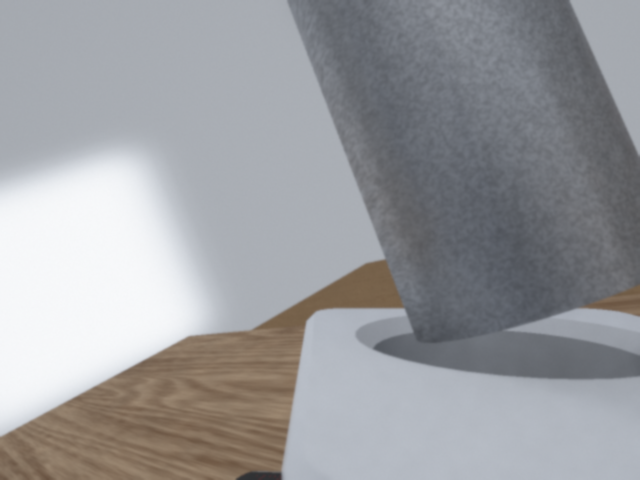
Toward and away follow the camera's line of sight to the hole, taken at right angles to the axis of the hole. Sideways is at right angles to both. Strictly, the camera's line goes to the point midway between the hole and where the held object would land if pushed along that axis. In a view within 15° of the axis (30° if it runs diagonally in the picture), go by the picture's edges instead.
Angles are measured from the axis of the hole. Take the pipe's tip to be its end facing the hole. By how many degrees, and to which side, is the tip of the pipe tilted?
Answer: 21° to the right

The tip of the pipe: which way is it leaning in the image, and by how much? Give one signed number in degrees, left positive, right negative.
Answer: -21°

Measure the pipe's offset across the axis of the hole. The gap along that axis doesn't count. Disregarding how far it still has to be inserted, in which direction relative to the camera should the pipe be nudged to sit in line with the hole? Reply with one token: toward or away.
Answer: away

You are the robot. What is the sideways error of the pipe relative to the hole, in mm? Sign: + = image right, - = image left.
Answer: +3.2 mm

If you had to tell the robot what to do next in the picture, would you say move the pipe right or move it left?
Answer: I'd say move it left.

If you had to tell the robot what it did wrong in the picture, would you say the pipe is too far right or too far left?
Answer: I'd say it's too far right.
